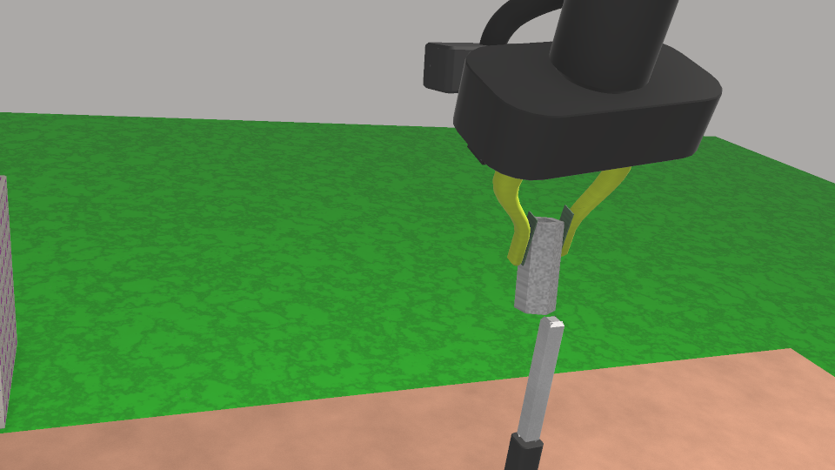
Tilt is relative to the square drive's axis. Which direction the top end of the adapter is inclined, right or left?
It is inclined to the left.
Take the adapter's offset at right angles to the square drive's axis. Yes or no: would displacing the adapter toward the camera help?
No
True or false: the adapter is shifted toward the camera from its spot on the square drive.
True
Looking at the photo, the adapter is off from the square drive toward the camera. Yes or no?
Yes
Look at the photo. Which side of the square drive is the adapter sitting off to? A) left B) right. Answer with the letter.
A
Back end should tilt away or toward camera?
toward
